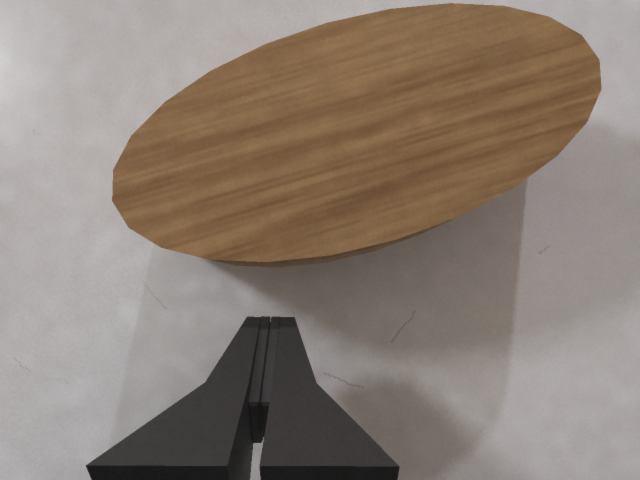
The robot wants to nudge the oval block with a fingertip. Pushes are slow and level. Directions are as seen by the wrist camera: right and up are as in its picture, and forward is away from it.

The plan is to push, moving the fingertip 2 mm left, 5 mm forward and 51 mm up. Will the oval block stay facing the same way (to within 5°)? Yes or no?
No

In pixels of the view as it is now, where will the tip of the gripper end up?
(265, 123)

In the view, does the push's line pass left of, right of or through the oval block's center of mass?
Left of it

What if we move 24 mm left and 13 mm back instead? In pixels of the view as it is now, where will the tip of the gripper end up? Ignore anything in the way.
(152, 347)

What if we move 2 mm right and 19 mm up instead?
(278, 254)

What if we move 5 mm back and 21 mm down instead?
(269, 430)

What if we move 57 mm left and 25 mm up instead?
(31, 228)
